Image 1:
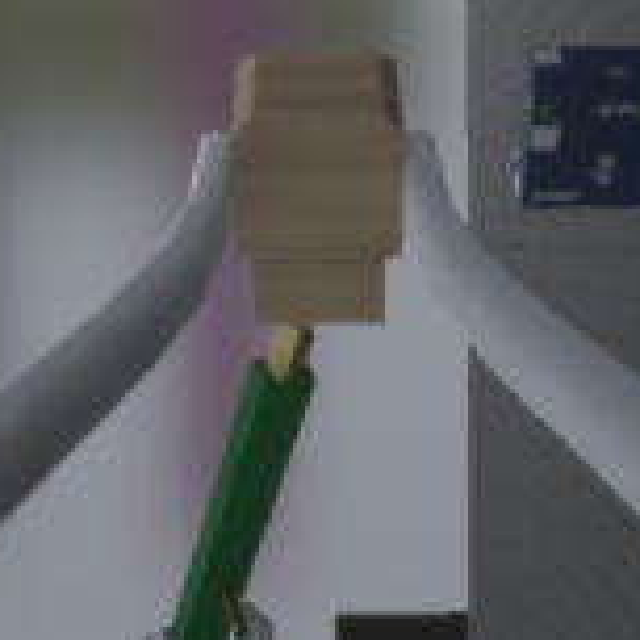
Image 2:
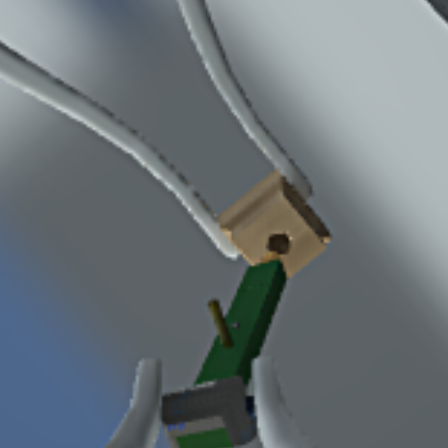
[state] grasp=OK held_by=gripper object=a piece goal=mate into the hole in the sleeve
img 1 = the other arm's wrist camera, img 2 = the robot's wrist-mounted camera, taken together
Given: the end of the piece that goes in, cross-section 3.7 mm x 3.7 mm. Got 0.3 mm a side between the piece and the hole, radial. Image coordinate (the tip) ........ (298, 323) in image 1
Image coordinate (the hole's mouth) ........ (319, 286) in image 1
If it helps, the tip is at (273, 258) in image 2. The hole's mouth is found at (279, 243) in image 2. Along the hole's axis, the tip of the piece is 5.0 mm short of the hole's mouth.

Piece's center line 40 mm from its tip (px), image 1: (216, 579)
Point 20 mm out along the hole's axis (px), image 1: (321, 431)
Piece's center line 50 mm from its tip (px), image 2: (218, 392)
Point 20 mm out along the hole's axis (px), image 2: (288, 270)
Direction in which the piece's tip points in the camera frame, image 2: [0.22, -0.29, 0.93]
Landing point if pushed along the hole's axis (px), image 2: (271, 252)
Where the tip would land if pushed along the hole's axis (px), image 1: (298, 284)
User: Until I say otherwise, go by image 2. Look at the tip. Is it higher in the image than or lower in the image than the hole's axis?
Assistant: Lower
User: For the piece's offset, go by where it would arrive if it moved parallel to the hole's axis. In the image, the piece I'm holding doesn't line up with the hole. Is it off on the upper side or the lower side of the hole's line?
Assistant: lower
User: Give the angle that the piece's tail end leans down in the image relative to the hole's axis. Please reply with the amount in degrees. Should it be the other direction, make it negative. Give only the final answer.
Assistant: 8
